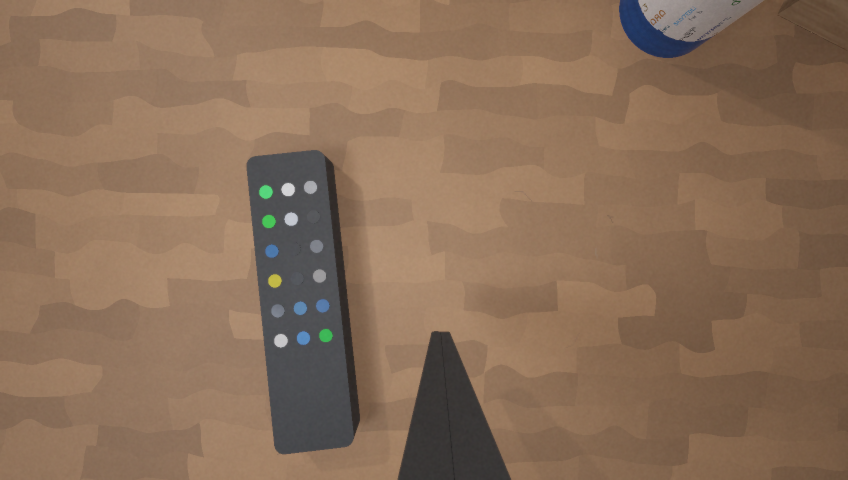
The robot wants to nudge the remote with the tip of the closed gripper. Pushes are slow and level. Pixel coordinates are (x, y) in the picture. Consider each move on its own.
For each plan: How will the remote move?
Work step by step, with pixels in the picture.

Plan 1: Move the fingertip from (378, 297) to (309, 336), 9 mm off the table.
Center of mass: (305, 297)
Looking along the push, its line passes 20 mm left of the center of mass.
Pushing on the left turns it clockwise.
Answer: It slides, and turns clockwise by about 20° (seen from above).

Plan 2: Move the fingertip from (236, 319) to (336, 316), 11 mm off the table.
Center of mass: (305, 297)
Looking along the push, its line passes 10 mm right of the center of mass.
Pushing on the right turns it counterclockwise.
Answer: It slides, and turns counterclockwise by about 25° (seen from above).

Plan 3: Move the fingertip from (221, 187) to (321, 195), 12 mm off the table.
Center of mass: (305, 297)
Looking along the push, its line passes 58 mm left of the center of mass.
Pushing on the left turns it clockwise.
Answer: It slides, and turns clockwise by about 25° (seen from above).

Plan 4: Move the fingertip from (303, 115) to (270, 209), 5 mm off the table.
Center of mass: (305, 297)
Looking along the push, its line passes 37 mm right of the center of mass.
Pushing on the right turns it counterclockwise.
Answer: It slides, and turns counterclockwise by about 10° (seen from above).

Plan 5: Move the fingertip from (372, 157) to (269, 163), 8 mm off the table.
Center of mass: (305, 297)
Looking along the push, its line passes 78 mm right of the center of mass.
Pushing on the right turns it counterclockwise.
Answer: It slides, and turns counterclockwise by about 25° (seen from above).
